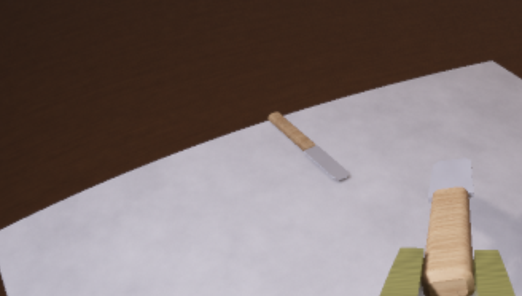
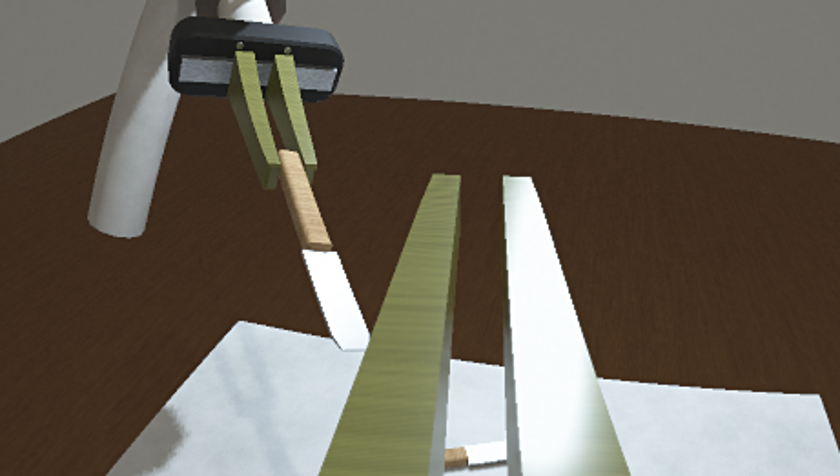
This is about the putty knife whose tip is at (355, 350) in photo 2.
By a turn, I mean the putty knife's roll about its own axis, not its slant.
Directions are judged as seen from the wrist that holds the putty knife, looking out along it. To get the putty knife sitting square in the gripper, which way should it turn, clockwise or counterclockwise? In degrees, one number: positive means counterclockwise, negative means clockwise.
-9
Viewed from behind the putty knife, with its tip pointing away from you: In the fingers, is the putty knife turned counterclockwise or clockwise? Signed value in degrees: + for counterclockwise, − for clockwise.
9
